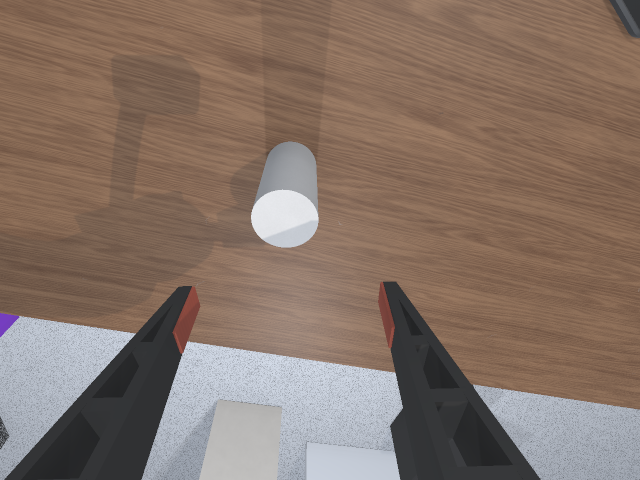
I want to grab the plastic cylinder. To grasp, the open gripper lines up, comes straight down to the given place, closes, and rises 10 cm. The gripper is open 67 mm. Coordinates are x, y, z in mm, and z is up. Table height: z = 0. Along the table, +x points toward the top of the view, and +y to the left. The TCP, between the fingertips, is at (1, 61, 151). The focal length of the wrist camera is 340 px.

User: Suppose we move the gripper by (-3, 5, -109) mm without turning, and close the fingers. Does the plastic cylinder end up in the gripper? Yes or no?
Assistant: Yes

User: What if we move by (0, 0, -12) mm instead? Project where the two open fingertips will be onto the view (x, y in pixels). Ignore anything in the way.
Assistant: (205, 275) and (374, 271)

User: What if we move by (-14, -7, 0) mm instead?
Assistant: (223, 321) and (394, 317)
